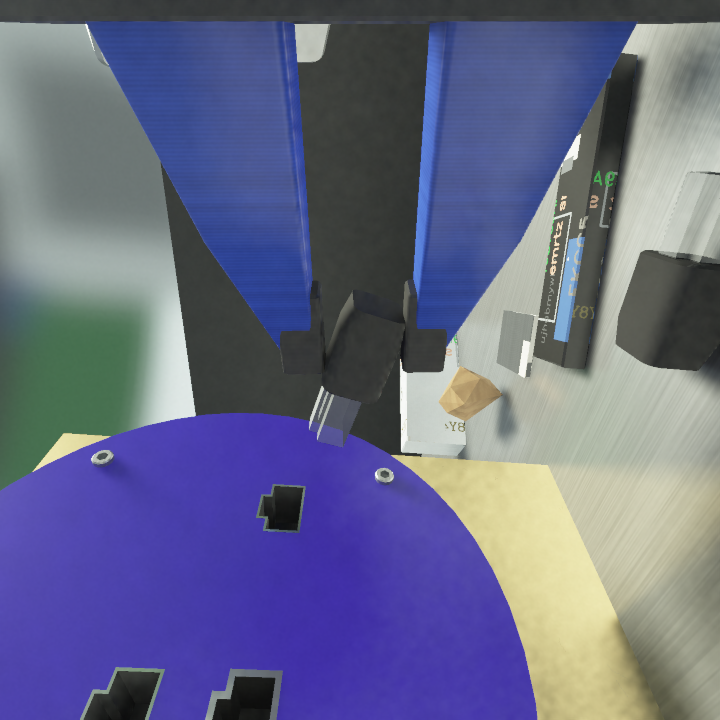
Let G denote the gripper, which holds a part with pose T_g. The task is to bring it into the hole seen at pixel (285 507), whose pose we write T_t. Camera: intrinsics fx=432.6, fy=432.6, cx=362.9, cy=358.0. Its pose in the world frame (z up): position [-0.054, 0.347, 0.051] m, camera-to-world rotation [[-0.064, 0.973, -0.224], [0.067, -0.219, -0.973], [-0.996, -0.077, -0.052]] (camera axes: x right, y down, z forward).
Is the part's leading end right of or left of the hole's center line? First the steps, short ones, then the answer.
Tip at (330,430), hole at (285,507)
Gap along the axis ≈ 12.5 mm
Pushed straight in, it lands at (327,464)
Its miss has a component of 40.9 px right
Scale that way ≈ 3.95 px/mm
Offset = 40.9 / 3.95 = 10.4 mm
Answer: right
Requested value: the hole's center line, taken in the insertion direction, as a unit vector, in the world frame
[0.68, -0.73, 0.00]
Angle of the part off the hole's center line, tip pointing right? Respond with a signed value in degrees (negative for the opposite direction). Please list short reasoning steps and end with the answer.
Tip at (330,430)
30 mm back along its center line: (370,327)
If it were straight, that would be at (337,328)
The difference has a component of 34.6 px right
At about 4.54 px/mm, that's 34.6 / 4.54 = 7.6 mm
Its back end leans asin(7.6 / 30) = 15° that way, so its tip points left
Answer: -15
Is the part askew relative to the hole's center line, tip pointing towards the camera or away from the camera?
towards
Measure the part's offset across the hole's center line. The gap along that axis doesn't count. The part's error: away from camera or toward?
Away from the camera.
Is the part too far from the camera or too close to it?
Too far from the camera, by 13.5 mm.
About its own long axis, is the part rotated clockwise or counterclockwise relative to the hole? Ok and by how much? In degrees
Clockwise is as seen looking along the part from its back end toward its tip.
1° counterclockwise
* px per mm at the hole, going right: 4.2
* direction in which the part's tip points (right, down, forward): [-0.33, 0.84, 0.42]
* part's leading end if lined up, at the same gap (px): (284,472)
